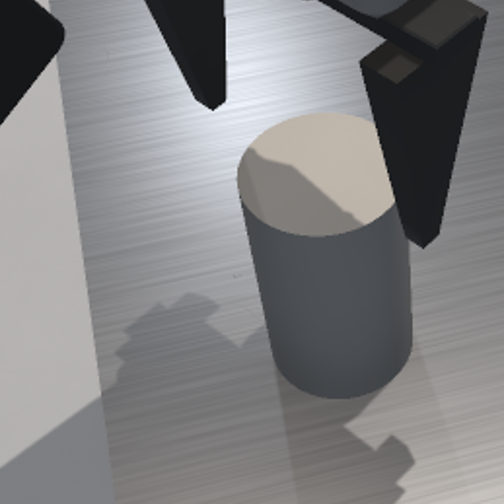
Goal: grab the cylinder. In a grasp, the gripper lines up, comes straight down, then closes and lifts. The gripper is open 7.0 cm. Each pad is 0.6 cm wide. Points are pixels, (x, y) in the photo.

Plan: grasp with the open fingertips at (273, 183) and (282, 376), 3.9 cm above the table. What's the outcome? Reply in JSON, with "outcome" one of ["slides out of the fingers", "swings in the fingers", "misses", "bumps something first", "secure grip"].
{"outcome": "secure grip"}
